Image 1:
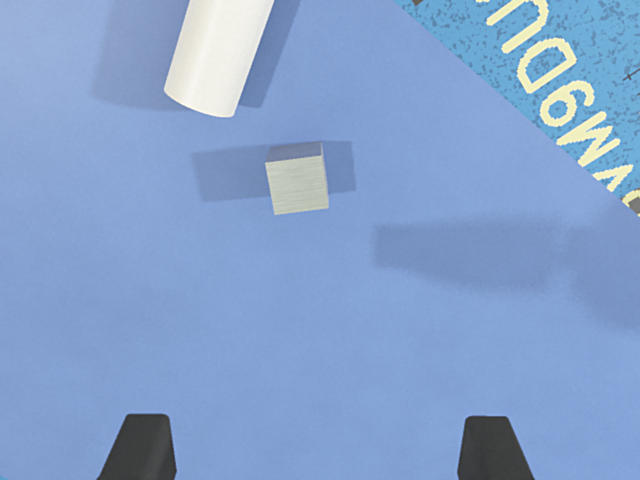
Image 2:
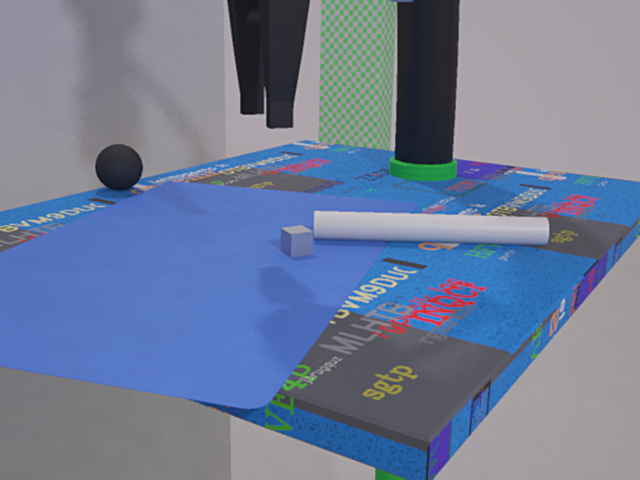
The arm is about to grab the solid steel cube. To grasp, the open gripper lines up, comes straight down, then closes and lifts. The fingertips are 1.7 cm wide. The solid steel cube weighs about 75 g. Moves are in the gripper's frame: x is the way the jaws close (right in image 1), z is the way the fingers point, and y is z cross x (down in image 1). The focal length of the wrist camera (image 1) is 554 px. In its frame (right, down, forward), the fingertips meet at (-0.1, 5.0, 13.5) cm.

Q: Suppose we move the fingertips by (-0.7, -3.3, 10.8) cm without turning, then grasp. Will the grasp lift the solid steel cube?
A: Yes
